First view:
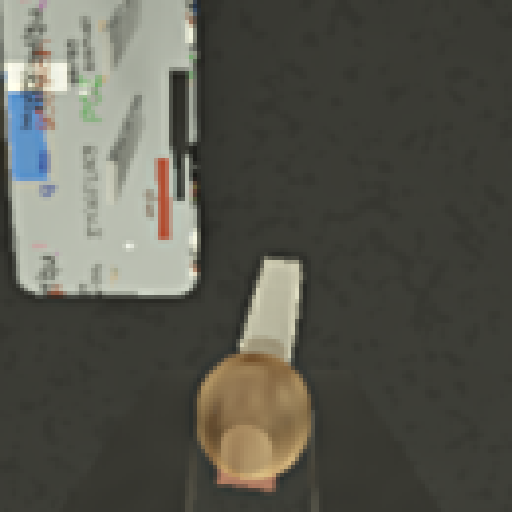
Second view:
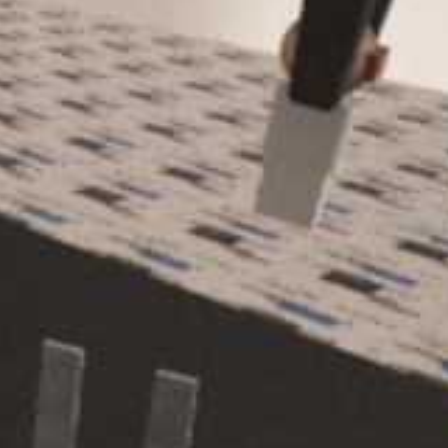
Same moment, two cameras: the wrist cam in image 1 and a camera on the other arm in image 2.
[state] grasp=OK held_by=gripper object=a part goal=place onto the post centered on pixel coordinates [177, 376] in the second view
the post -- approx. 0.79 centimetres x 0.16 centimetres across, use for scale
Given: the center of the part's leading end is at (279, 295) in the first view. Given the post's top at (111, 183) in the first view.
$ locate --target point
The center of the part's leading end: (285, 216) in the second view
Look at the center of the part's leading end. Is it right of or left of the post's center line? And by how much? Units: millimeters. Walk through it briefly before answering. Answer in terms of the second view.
Leading end at (285, 216), post at (177, 376)
Gap along the axis ≈ 25.1 mm
Pushed straight on, it lands at (263, 335)
Its miss has a component of 77.8 px right
Scale that way ≈ 5.23 px/mm
Offset = 77.8 / 5.23 = 14.9 mm
Final answer: 14.9 mm right
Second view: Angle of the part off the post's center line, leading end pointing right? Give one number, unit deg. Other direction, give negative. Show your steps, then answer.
Leading end at (285, 216)
20 mm back along its center line: (311, 117)
If it were straight, that would be at (305, 112)
The difference has a component of 6.6 px right
At about 5.54 px/mm, that's 6.6 / 5.54 = 1.2 mm
Its rear end leans asin(1.2 / 20) = 3° that way, so its leading end points left
Final answer: -3
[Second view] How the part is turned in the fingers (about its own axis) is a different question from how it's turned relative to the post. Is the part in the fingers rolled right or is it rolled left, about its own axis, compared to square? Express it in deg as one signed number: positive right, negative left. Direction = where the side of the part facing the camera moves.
-4
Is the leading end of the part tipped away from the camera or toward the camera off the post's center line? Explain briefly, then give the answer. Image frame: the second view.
If it were straight, the part would be seen about 74° from end-on
It's seen about 66° from end-on
Its rear end leans 74 - 66 = 8° toward the camera, so its leading end points away from the camera
Final answer: Away
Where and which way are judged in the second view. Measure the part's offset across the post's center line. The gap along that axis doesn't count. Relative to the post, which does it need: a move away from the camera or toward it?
toward
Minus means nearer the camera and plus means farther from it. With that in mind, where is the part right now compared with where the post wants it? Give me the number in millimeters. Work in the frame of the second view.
+25.8 mm
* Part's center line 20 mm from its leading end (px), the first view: (264, 366)
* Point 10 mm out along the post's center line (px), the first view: (103, 203)
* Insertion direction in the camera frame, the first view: [0.05, -0.33, 0.94]
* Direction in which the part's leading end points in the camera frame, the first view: [0.17, -0.41, 0.90]
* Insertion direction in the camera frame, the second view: [-0.10, 0.89, 0.45]
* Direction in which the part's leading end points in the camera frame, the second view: [-0.13, 0.81, 0.57]
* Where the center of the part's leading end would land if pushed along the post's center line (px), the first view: (277, 234)
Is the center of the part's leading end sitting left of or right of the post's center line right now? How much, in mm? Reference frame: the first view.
29.4 mm right
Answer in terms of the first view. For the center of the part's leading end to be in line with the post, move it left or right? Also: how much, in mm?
29.4 mm left
